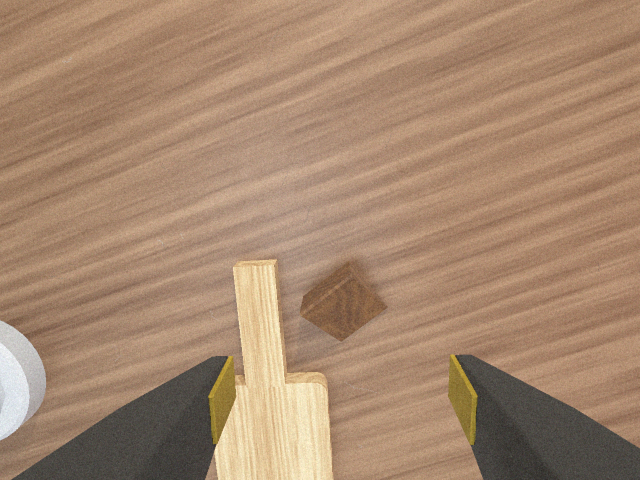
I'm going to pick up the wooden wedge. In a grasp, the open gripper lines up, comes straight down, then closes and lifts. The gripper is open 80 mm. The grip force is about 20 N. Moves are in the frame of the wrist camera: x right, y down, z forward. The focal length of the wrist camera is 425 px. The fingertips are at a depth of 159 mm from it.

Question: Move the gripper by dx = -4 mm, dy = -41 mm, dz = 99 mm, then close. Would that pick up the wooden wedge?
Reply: No.

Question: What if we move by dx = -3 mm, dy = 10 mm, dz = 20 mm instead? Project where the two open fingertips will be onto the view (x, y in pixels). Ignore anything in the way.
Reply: (236, 384) and (426, 383)

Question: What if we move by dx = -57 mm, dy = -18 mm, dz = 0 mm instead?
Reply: (85, 329) and (295, 327)

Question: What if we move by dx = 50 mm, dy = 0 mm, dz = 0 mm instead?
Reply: (366, 376) and (582, 375)
